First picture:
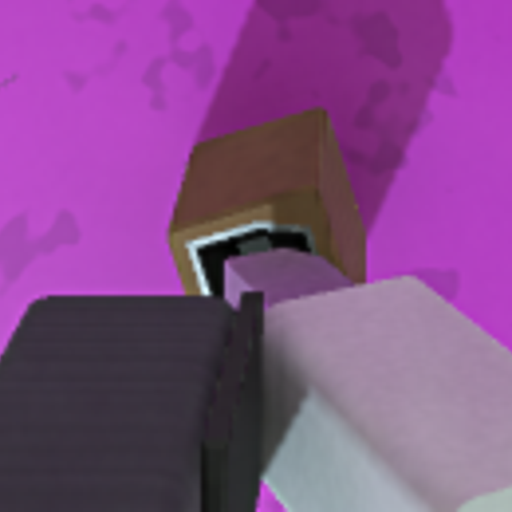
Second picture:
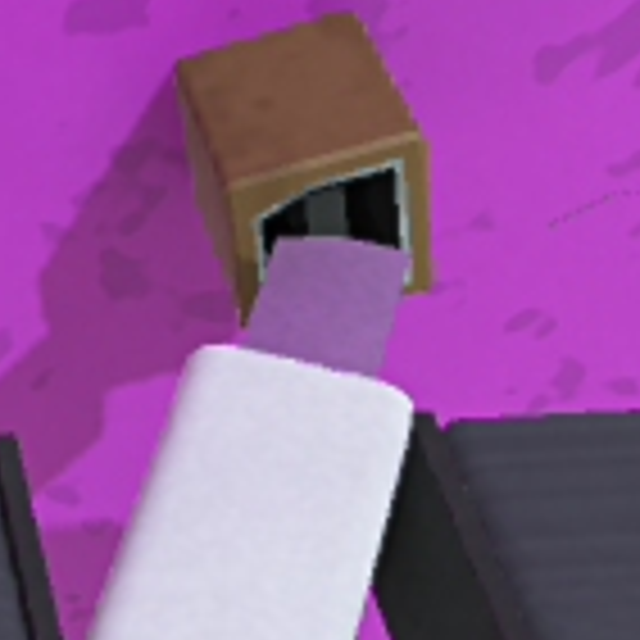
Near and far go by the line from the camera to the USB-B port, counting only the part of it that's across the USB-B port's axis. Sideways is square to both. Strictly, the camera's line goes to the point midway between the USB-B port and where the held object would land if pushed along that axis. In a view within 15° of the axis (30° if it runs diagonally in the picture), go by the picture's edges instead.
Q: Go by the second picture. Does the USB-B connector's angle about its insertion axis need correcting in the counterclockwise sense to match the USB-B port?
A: Yes.
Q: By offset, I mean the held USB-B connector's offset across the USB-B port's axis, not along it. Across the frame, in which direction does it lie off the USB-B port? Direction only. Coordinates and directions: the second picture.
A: left
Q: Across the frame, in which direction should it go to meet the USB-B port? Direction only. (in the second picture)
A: right
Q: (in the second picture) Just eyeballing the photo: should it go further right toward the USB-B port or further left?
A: It should go further right.
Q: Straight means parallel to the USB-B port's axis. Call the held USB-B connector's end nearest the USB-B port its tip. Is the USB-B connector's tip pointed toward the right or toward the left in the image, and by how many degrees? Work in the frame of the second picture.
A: Toward the right, 25°
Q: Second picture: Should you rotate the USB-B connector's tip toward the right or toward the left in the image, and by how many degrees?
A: Toward the left, 25°
